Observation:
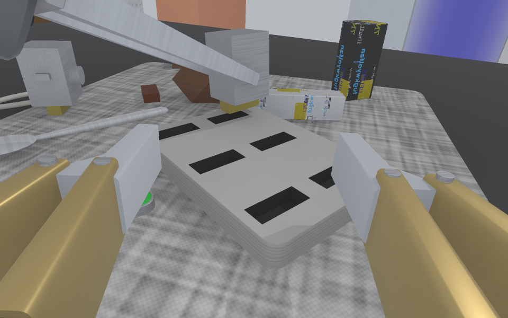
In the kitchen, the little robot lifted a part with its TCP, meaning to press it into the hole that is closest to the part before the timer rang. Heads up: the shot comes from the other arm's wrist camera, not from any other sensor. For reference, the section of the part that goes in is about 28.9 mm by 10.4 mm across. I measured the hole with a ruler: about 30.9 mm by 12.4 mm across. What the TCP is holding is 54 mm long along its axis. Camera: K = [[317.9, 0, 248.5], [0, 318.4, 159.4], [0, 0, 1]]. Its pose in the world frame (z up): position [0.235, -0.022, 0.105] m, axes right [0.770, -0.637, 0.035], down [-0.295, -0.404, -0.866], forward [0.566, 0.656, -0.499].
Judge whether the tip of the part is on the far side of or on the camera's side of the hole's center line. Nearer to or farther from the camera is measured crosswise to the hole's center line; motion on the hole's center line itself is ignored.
far side

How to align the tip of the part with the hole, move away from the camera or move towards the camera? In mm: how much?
towards, 7.6 mm

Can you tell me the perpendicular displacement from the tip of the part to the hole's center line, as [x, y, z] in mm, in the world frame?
[-11.7, -0.6, 0.0]

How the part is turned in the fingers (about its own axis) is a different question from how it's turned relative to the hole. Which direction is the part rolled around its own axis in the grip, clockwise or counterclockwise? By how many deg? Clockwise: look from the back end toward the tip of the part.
0 degrees

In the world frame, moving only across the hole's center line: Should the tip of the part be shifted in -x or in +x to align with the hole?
-x

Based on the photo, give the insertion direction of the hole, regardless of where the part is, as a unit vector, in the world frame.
[0.00, 0.00, -1.00]

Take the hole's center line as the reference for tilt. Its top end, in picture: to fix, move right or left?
right

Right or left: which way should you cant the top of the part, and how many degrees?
Right, 4 degrees

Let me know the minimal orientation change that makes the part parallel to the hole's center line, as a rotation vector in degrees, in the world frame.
[4, 2, 0]

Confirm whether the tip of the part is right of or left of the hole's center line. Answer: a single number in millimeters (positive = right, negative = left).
8.9

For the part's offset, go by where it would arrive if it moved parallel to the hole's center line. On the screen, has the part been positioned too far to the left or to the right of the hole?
It has been positioned too far to the right.
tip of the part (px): [240, 107]
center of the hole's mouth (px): [228, 116]
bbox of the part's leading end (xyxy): [221, 102, 258, 114]
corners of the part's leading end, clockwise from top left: [221, 110], [250, 102], [258, 105], [229, 114]
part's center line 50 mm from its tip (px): [236, 37]
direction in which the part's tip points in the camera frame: [0.03, 0.88, 0.47]
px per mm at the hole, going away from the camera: 0.5
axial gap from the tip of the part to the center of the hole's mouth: 4.2 mm
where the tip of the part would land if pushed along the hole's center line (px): [240, 113]
